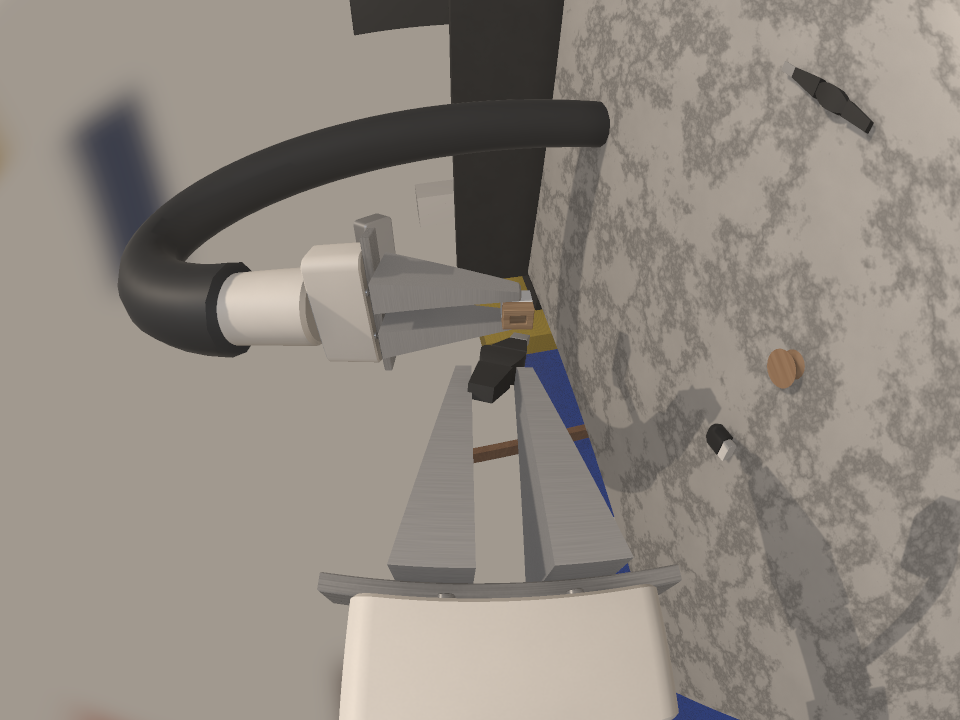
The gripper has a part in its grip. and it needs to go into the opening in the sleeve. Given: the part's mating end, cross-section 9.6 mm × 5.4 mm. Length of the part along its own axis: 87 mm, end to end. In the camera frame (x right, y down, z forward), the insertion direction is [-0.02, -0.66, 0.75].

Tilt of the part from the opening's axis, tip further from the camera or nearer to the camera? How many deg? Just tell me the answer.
26.8° further
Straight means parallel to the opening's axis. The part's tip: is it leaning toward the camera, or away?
away
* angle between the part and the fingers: 29.3°
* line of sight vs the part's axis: 17.0°
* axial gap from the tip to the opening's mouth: 17.7 mm
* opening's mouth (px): [518, 320]
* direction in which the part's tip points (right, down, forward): [0.28, -0.29, 0.92]
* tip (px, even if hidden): [521, 337]
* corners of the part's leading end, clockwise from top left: [514, 332], [529, 335], [528, 343], [513, 340]
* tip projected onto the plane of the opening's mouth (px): [518, 320]
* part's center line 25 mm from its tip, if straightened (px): [526, 366]
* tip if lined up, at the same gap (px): [521, 337]
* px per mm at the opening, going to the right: 1.6
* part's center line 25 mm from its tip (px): [513, 349]
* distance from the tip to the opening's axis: 0.1 mm
